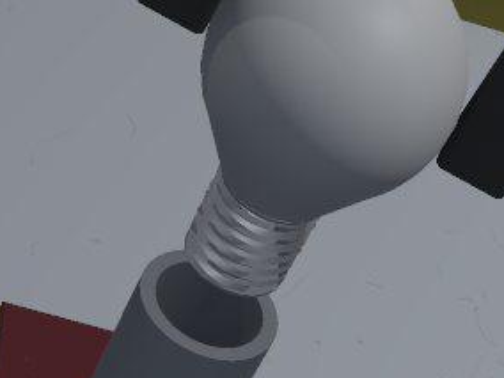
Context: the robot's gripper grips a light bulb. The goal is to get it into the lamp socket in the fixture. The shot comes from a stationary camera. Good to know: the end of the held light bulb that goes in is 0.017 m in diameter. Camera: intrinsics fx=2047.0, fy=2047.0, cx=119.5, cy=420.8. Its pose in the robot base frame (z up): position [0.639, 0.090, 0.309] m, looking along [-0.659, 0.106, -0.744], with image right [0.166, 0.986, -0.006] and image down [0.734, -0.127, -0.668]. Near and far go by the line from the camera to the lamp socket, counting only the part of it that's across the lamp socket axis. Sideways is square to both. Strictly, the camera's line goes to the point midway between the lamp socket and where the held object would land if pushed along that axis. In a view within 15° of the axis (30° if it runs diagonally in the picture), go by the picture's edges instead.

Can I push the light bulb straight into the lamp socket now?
Yes. It's lined up and straight, so slide it straight in.
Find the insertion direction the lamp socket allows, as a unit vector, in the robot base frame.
[-0.07, -0.32, -0.94]
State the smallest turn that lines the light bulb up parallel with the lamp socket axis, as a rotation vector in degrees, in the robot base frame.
[0, 0, 0]
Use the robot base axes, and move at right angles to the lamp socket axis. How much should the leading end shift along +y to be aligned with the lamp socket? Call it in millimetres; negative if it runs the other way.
0.0
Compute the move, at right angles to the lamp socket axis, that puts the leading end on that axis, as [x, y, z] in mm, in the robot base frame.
[0.1, 0.0, 0.0]
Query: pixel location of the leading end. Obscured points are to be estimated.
(233, 259)
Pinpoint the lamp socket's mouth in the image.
(209, 304)
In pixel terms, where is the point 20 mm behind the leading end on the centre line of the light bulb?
(282, 166)
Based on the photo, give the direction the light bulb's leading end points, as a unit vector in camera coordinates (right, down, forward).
[-0.32, 0.63, 0.71]
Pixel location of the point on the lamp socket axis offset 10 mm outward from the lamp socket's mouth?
(232, 260)
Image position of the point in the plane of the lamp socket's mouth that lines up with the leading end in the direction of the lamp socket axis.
(209, 303)
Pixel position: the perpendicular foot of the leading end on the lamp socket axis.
(233, 259)
